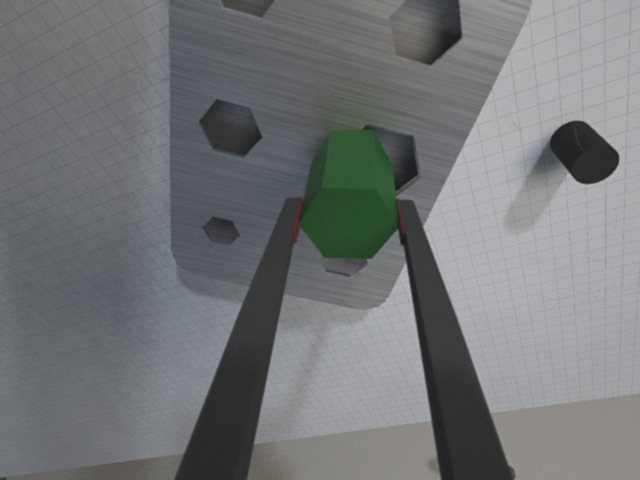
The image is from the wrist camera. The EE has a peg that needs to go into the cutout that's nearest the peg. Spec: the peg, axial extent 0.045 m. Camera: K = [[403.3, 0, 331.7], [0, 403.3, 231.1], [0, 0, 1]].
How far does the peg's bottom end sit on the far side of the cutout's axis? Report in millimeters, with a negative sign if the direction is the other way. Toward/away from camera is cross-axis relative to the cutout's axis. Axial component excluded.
-2.2
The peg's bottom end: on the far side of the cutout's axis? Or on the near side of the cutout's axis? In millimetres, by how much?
2.2 mm to the near side
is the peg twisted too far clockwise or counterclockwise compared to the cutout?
counterclockwise
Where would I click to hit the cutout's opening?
[376, 166]
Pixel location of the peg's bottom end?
[351, 162]
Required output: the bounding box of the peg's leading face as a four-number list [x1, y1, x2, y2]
[313, 129, 389, 192]
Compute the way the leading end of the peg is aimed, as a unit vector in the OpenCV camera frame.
[0.06, -0.62, 0.78]
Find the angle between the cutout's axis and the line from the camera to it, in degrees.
29
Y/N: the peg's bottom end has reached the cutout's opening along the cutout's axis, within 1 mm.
Yes
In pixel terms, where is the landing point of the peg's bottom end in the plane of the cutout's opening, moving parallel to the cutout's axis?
[351, 162]
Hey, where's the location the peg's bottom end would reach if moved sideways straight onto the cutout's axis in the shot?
[376, 167]
